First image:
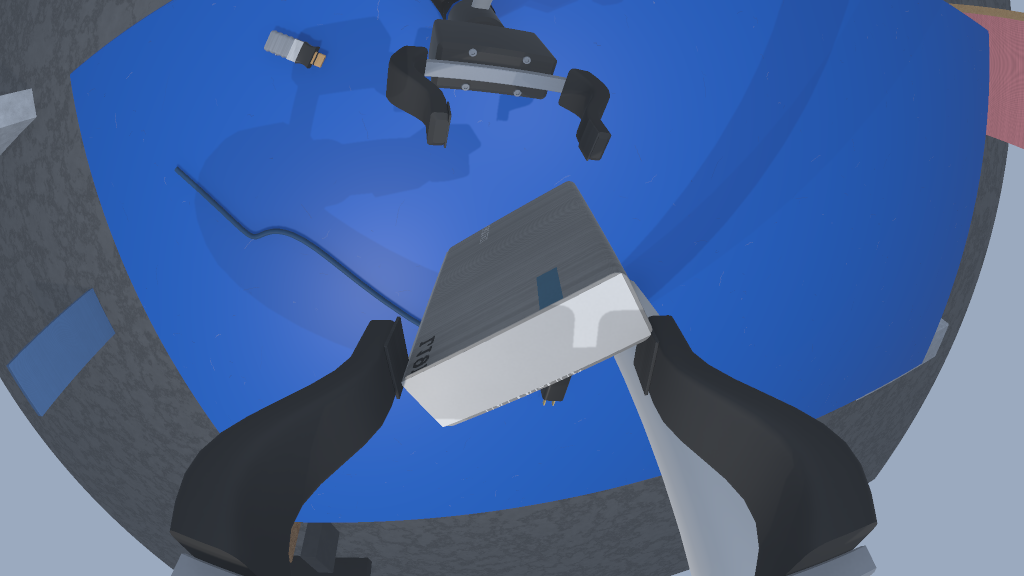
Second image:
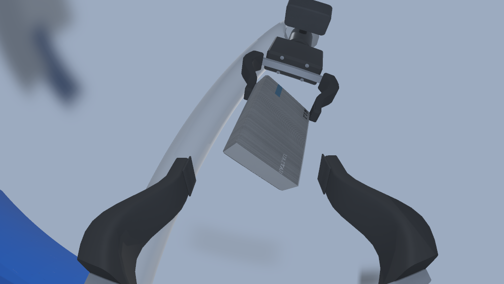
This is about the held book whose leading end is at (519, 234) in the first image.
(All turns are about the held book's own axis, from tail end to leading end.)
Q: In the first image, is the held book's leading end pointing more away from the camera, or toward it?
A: away
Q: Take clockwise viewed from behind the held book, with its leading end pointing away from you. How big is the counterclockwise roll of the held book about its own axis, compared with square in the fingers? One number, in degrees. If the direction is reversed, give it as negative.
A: 30
